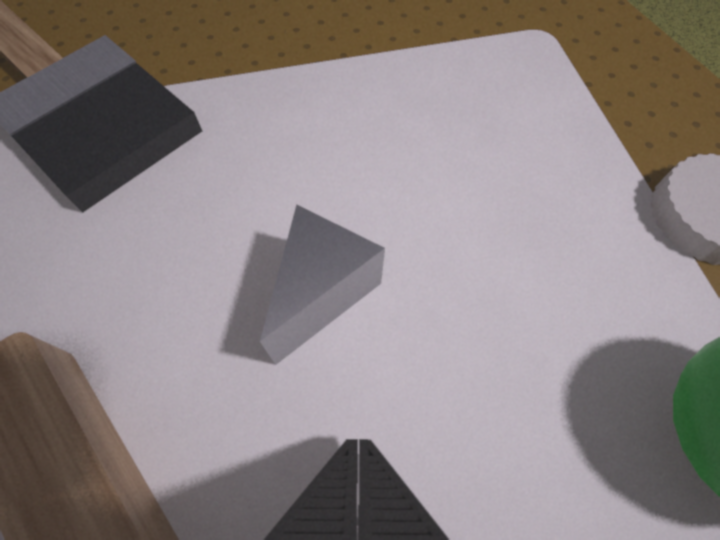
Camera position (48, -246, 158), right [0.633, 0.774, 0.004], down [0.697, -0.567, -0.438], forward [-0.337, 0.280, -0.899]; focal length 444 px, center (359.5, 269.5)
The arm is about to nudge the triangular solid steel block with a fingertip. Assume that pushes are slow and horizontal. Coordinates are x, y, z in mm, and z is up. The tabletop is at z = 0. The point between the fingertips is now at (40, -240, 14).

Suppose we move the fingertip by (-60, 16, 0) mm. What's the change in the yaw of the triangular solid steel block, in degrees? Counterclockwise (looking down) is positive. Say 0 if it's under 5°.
-46

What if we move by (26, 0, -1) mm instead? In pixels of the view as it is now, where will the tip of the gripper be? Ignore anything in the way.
(416, 527)
